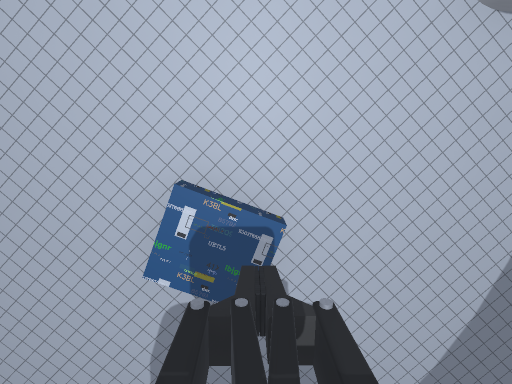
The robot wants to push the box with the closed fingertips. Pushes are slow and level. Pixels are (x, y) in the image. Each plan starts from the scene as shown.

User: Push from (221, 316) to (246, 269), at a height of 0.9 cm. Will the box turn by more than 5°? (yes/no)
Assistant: yes

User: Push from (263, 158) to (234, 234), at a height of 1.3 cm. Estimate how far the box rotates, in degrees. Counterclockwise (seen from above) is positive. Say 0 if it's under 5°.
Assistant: -7

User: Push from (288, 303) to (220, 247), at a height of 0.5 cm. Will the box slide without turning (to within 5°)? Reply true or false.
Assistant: true

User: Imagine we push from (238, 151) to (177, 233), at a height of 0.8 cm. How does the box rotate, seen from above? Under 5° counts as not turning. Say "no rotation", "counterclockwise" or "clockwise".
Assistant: counterclockwise

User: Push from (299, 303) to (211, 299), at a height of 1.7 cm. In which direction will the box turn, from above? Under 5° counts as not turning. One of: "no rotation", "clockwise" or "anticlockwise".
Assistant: clockwise

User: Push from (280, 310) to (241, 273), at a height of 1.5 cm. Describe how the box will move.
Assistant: It slides along with almost no turn.
